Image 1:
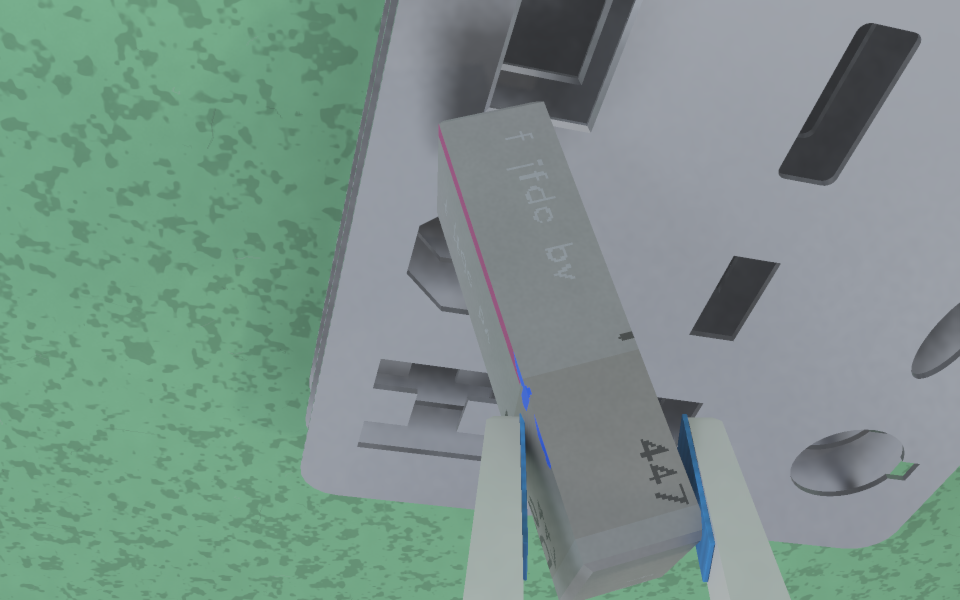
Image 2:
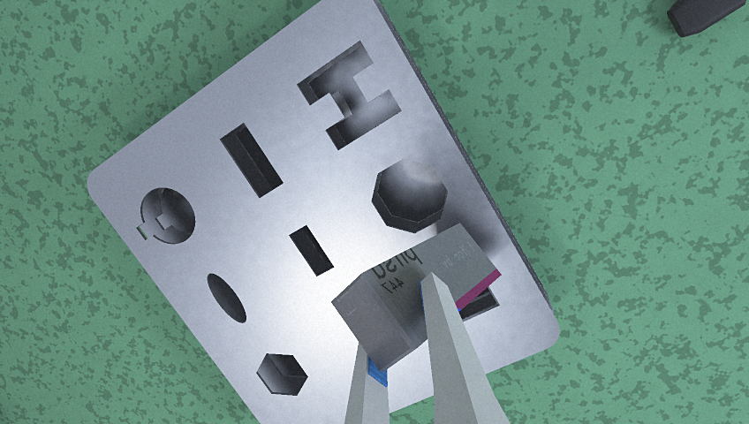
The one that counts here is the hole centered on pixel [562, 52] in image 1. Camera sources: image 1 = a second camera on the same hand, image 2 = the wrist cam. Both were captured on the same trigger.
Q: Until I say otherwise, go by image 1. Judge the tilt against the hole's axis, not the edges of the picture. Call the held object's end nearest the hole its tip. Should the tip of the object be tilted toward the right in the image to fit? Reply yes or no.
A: yes
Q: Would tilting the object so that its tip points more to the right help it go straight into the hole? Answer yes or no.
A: yes
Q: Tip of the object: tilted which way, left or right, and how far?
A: 11.4° to the left
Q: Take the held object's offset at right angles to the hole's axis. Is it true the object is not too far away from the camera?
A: No
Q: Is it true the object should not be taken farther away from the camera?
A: Yes
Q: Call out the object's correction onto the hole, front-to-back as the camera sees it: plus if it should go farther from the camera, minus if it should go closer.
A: -12 mm
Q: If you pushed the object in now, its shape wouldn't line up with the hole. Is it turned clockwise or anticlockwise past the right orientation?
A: It's turned anticlockwise past it.
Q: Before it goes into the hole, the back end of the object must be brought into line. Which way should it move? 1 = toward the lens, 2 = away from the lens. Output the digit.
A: 1
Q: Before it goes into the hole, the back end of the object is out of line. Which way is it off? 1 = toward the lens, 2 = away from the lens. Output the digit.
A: 2
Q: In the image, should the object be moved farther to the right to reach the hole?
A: Yes
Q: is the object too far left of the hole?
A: yes
